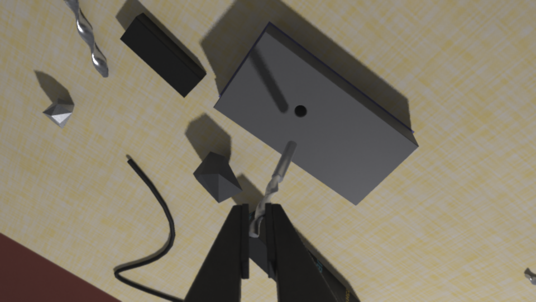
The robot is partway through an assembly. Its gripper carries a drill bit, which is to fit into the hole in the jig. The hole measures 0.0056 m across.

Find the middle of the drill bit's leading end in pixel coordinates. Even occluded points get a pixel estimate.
[292, 144]
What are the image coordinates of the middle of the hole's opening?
[300, 111]
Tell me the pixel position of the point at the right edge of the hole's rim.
[306, 111]
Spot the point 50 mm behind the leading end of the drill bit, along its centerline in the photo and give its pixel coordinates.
[258, 220]
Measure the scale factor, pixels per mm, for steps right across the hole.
2.2
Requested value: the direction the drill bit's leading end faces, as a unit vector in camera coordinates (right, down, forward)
[0.29, -0.56, 0.77]
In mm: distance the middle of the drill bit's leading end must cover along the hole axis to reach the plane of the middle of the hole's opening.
11 mm
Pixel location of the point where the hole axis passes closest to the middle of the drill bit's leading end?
[299, 119]
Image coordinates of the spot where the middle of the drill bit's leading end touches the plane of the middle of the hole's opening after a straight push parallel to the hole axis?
[293, 135]
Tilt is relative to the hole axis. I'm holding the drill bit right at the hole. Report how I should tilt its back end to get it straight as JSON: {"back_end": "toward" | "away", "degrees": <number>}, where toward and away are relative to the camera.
{"back_end": "toward", "degrees": 8.7}
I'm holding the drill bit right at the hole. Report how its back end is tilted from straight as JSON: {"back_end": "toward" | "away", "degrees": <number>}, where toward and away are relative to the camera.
{"back_end": "away", "degrees": 8.7}
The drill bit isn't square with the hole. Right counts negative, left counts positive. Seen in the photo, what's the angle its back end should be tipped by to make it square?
-9.4°
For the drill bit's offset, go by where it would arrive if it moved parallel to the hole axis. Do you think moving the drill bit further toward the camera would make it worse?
No
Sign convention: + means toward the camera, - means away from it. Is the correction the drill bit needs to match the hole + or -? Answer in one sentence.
The correction is +.
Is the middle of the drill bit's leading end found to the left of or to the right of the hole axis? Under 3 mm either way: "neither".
neither
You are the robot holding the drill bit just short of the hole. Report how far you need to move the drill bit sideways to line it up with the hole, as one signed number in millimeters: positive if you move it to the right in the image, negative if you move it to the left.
+1 mm
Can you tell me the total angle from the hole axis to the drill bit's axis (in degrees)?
12.8°
